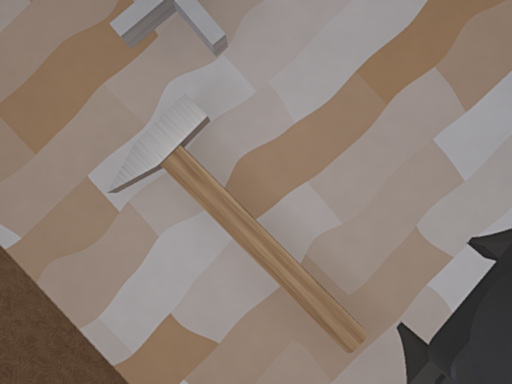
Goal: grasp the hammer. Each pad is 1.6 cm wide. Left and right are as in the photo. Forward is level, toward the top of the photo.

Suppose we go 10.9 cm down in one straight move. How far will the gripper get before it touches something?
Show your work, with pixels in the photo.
Path of the gripper's tip: (442, 289) to (394, 265)
Height above the table: 12.7 cm to 1.8 cm
Nothing is in the way.
Answer: All the way
